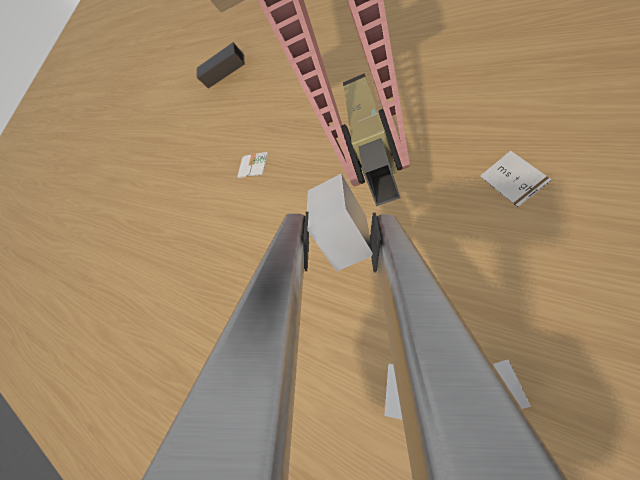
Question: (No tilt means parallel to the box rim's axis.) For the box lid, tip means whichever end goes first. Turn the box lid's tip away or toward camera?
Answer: toward
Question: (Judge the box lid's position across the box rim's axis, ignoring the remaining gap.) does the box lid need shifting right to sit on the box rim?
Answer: yes
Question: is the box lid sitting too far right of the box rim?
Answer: no
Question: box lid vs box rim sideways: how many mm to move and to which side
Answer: 19 mm, right
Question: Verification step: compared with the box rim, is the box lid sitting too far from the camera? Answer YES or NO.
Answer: YES
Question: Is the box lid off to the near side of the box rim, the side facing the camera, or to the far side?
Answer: far
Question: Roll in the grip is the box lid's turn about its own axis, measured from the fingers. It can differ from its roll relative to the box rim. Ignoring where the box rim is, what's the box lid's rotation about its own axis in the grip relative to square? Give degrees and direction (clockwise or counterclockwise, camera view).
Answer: 30° counterclockwise
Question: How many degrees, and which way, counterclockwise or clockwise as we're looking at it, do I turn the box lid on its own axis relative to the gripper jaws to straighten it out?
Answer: 30 degrees clockwise
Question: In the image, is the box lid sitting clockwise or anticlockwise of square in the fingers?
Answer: anticlockwise
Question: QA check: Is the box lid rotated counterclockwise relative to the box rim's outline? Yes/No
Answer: Yes
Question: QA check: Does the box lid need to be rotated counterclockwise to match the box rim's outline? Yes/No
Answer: No
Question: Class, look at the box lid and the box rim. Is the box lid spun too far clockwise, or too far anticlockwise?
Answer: anticlockwise
